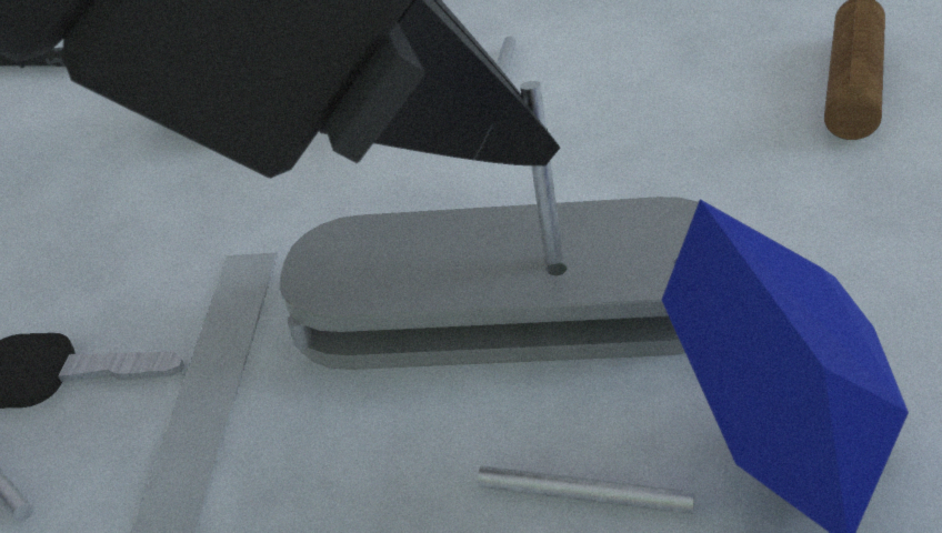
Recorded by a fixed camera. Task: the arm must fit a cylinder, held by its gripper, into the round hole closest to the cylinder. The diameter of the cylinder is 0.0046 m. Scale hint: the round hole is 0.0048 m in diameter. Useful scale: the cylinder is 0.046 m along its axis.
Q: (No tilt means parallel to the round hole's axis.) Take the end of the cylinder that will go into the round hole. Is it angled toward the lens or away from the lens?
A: Toward the lens
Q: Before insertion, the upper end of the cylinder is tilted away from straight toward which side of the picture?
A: Left
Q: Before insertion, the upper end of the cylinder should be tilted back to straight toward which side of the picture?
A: Right
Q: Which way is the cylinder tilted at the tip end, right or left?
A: Right
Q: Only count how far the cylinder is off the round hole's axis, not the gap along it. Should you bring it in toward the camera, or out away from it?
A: In toward the camera
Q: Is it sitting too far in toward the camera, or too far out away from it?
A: Too far out away from it
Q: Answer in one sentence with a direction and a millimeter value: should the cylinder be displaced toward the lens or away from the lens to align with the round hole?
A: It should be displaced 2 mm toward the lens.
